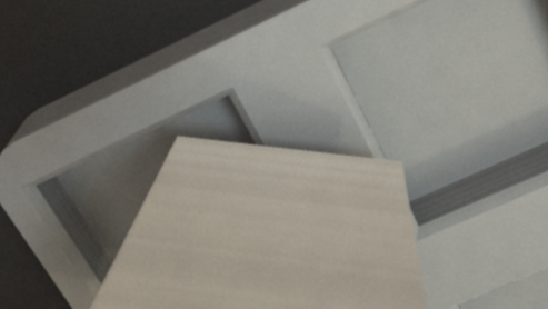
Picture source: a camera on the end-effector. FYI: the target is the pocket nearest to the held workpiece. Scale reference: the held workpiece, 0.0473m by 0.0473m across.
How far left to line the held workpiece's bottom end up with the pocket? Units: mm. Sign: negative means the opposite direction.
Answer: 22
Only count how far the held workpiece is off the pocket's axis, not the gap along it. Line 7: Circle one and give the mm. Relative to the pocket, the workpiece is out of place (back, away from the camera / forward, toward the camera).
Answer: Forward, toward the camera, 3 mm
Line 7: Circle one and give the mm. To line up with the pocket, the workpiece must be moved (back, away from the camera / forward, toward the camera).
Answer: Back, away from the camera, 3 mm
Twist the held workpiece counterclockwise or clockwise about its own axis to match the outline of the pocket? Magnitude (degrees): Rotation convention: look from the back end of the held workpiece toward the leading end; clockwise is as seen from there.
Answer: Counterclockwise, 30°
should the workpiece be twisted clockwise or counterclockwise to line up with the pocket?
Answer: counterclockwise
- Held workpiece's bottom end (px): (279, 244)
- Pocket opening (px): (181, 232)
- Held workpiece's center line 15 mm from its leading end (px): (273, 290)
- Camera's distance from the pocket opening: 16.7 cm
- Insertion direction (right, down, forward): [-0.01, -0.28, 0.96]
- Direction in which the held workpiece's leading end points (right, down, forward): [0.13, -0.28, 0.95]
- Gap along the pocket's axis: 7 mm
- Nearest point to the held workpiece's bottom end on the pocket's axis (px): (178, 251)
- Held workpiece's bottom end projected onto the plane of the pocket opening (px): (278, 225)
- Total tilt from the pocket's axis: 8°
